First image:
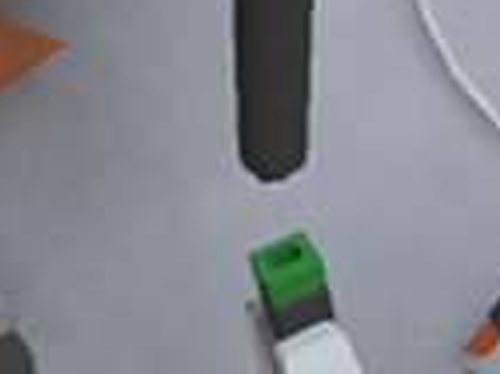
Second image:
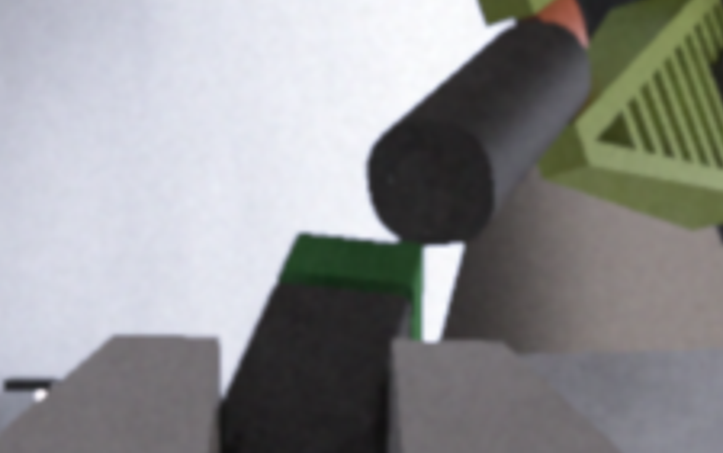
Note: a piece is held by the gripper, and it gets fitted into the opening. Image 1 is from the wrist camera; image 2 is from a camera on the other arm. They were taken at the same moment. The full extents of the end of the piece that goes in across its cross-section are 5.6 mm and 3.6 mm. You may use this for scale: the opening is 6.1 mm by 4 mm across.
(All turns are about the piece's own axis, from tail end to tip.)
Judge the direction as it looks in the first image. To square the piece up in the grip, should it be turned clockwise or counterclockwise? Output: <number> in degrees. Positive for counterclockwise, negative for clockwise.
-13.6

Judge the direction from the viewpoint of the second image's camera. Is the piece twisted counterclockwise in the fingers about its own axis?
no
